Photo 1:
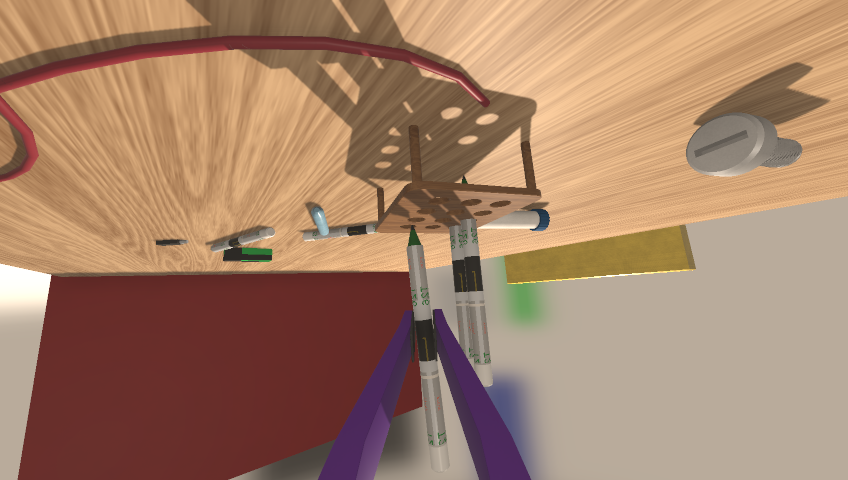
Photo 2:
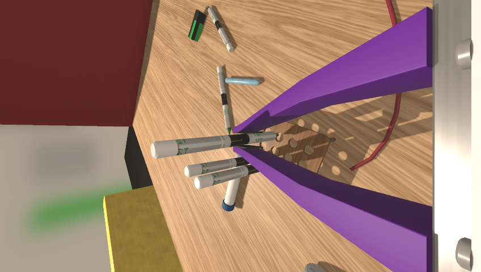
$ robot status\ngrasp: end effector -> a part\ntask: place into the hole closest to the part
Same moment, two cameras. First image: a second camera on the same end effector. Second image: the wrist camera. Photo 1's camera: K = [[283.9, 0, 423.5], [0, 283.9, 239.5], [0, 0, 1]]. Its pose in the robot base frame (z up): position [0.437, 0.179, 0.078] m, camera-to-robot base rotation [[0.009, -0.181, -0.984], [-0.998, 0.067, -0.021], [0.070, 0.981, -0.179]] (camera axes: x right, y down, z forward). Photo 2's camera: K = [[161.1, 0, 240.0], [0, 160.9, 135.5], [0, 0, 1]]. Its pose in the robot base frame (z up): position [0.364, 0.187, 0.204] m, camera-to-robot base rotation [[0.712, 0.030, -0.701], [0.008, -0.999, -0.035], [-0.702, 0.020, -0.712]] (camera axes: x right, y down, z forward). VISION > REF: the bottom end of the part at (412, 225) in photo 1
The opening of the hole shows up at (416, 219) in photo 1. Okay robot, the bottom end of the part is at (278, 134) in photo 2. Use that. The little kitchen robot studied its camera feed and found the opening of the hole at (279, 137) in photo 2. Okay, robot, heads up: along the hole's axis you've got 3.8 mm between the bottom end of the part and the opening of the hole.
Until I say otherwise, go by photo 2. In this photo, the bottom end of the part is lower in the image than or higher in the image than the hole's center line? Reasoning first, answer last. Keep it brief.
Leading end at (278, 134), hole at (279, 137)
Gap along the axis ≈ 3.8 mm
Pushed straight in, it lands at (280, 134)
Its miss has a component of 2.2 px up in the image
Scale that way ≈ 0.83 px/mm
Offset = 2.2 / 0.83 = 2.7 mm
Final answer: higher
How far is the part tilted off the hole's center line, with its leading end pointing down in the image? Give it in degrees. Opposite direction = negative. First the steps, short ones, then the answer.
Leading end at (278, 134)
50 mm back along its center line: (250, 138)
If it were straight, that would be at (251, 135)
The difference has a component of 2.7 px down in the image
At about 1.04 px/mm, that's 2.7 / 1.04 = 2.6 mm
Its tail end leans asin(2.6 / 50) = 3° that way, so its leading end points up in the image
Final answer: -3
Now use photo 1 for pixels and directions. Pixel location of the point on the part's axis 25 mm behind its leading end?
(416, 264)
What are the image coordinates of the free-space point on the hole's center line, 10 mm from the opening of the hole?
(417, 235)
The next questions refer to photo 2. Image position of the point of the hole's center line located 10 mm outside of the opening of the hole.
(274, 137)
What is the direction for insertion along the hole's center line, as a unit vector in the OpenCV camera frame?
[0.70, -0.02, 0.71]
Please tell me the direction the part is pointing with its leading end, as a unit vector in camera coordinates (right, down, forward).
[0.71, -0.07, 0.70]
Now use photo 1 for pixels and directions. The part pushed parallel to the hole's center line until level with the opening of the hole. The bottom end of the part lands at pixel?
(411, 219)
